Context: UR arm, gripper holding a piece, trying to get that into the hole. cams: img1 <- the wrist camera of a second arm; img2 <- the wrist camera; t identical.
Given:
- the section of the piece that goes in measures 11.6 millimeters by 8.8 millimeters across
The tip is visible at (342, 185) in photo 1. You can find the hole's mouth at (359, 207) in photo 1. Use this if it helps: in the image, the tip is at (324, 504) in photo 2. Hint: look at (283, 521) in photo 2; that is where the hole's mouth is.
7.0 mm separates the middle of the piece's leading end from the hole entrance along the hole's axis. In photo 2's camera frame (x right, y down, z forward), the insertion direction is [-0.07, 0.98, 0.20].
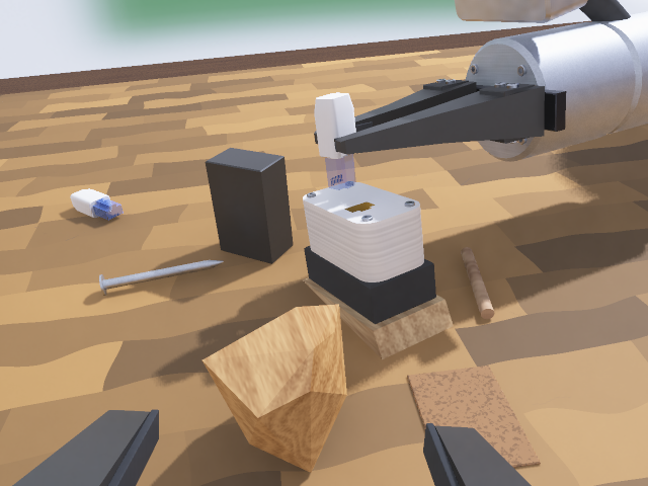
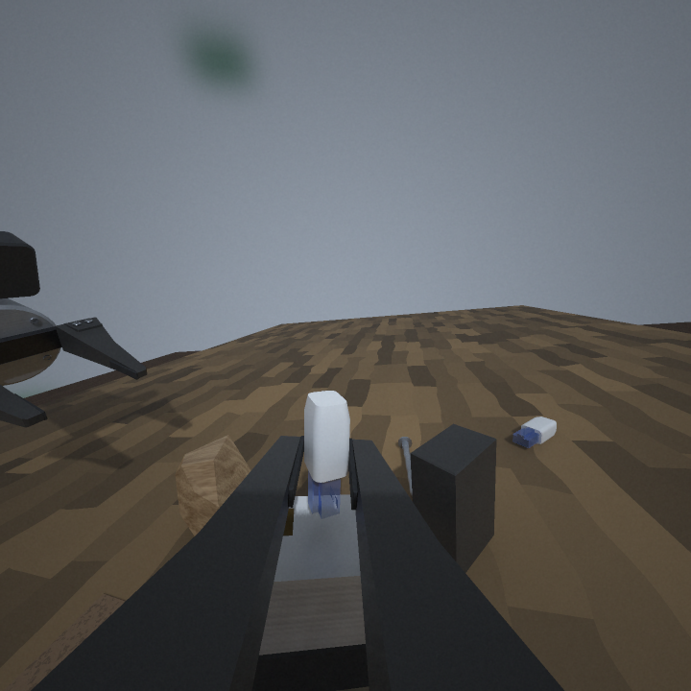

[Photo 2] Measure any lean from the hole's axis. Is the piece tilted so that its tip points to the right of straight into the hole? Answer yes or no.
yes

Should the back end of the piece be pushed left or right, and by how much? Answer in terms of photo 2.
Right, 2°

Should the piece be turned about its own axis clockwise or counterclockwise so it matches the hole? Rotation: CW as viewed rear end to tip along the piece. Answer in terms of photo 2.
Clockwise

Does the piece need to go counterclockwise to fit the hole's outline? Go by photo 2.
No
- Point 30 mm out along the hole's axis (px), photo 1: (351, 139)
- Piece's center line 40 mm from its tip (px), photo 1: (332, 97)
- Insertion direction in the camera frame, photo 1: [0.14, 0.92, 0.38]
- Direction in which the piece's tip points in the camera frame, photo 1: [0.12, 0.90, 0.41]
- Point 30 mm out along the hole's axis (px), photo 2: (285, 445)
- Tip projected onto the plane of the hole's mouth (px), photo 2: (323, 521)
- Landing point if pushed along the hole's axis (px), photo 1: (344, 199)
